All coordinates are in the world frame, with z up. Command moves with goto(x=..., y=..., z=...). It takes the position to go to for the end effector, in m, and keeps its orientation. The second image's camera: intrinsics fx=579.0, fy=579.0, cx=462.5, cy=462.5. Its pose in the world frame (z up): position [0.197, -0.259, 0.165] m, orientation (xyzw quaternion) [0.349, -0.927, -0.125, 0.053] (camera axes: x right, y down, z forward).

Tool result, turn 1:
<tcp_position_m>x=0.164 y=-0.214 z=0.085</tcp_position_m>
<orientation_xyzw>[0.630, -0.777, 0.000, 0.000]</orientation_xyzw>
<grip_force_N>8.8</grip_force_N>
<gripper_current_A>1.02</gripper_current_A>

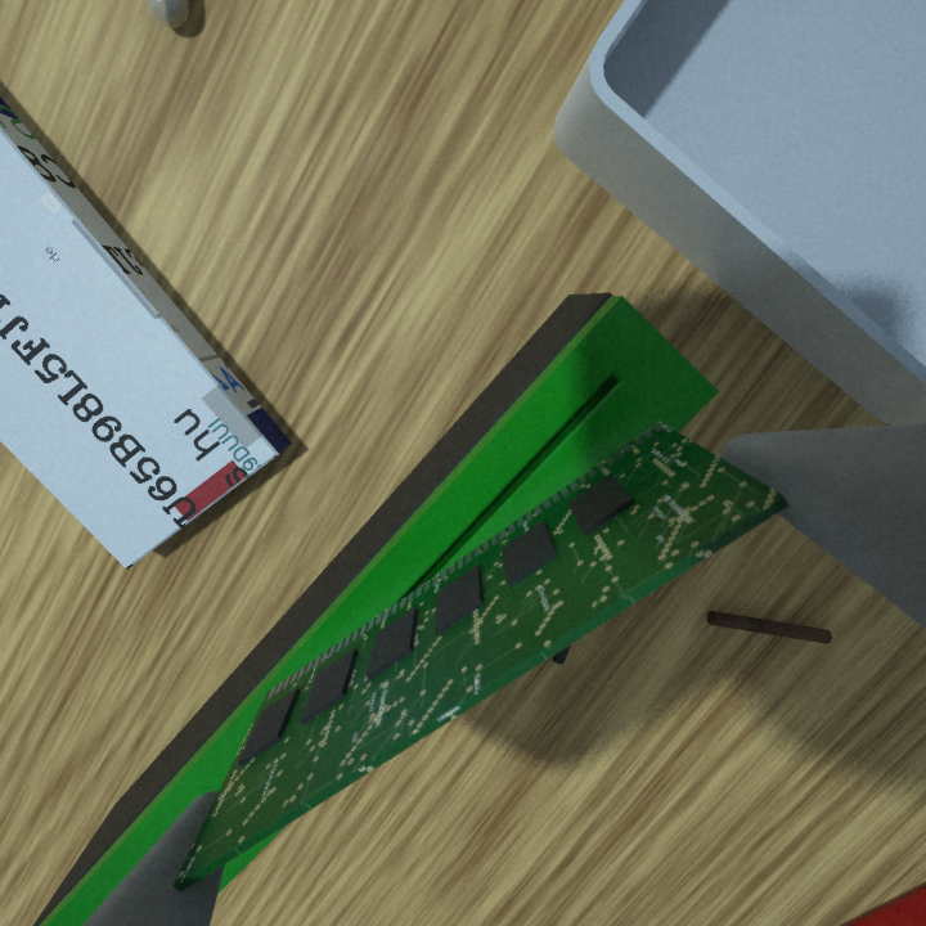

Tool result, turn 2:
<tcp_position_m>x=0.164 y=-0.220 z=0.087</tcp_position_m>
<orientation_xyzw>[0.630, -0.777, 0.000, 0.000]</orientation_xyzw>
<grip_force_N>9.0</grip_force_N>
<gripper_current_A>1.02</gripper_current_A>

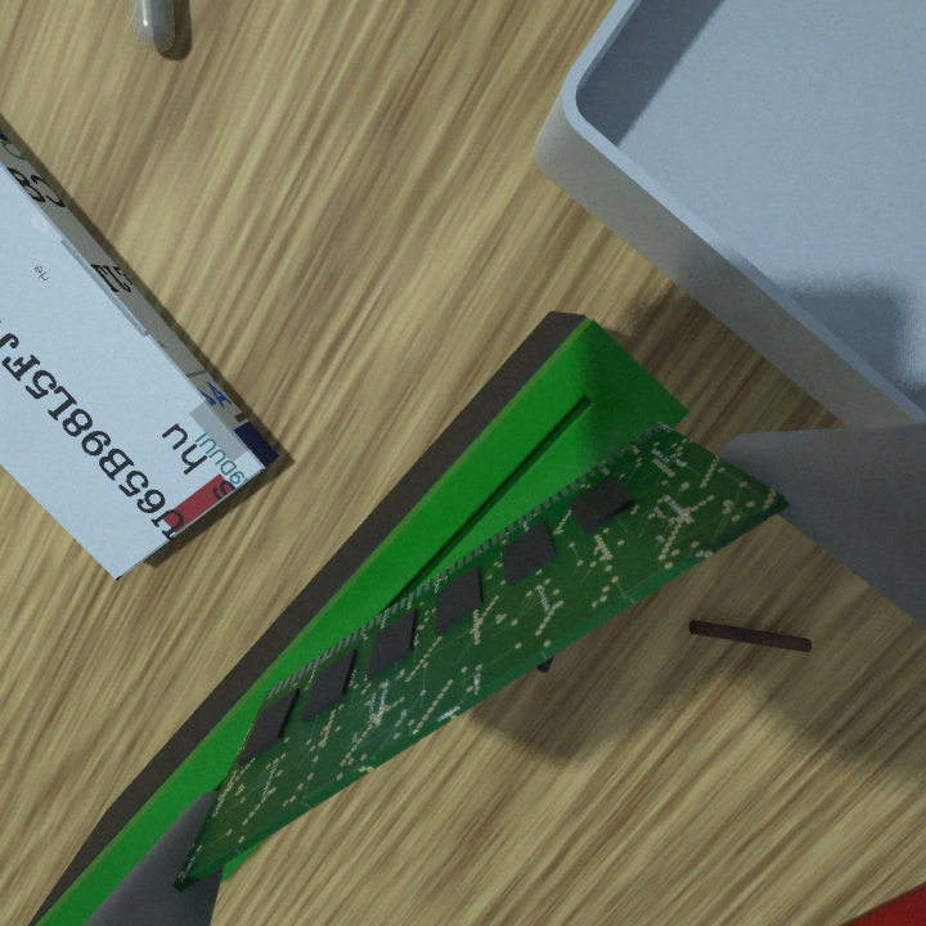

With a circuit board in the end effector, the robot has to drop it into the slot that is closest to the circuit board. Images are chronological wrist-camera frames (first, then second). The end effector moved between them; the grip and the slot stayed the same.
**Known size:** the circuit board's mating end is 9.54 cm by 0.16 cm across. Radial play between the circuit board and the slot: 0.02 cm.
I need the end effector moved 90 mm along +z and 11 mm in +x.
goto(x=0.175, y=-0.220, z=0.177)
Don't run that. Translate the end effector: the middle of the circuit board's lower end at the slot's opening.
goto(x=0.165, y=-0.214, z=0.079)
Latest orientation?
[0.630, -0.777, 0.000, 0.000]
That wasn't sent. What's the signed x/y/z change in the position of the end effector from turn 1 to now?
x=0.000 y=-0.006 z=0.002
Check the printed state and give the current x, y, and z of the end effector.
x=0.164 y=-0.220 z=0.087
